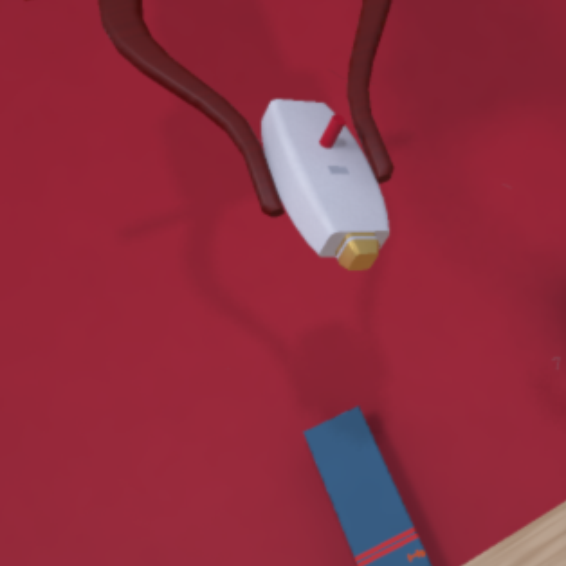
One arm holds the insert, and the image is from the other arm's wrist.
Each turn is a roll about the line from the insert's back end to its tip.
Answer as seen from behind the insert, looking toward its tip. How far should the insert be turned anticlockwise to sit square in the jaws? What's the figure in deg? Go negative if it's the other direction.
-31

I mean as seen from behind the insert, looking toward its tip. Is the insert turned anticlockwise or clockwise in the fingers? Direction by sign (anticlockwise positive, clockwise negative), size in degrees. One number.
31

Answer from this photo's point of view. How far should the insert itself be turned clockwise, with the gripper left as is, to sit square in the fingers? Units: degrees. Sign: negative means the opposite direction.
-31

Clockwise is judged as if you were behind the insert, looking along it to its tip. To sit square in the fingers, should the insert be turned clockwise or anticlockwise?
clockwise
